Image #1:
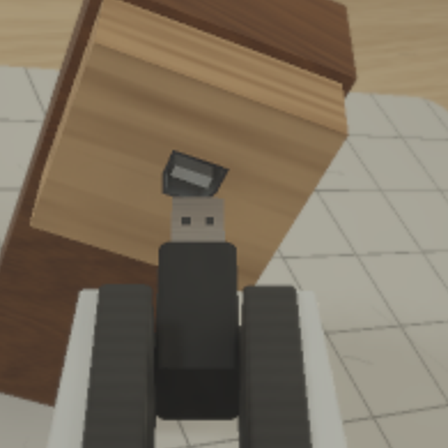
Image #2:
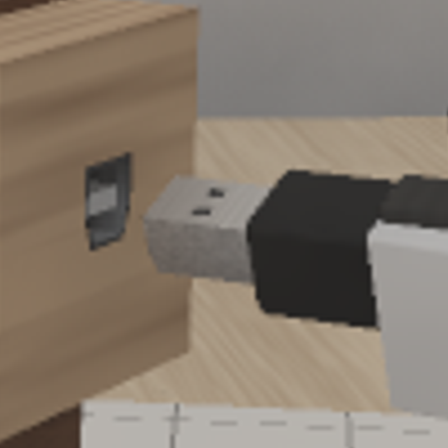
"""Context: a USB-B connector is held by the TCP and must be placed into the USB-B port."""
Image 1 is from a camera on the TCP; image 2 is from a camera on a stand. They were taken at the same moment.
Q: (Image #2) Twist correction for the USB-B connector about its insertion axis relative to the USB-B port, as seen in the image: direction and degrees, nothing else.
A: clockwise 21°
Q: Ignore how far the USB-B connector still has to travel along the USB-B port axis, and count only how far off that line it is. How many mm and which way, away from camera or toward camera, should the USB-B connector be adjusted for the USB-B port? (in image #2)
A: 3 mm toward the camera.
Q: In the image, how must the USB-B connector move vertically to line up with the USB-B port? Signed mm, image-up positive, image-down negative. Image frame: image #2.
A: +2 mm
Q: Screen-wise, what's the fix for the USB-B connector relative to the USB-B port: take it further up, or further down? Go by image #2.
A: Take it further up on the screen.
